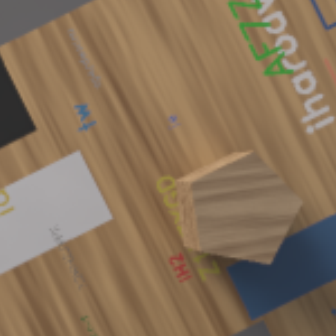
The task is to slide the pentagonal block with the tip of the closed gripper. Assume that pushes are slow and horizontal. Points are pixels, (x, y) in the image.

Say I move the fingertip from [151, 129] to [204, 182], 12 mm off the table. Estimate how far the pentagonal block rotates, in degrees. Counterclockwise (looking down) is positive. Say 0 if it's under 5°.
0
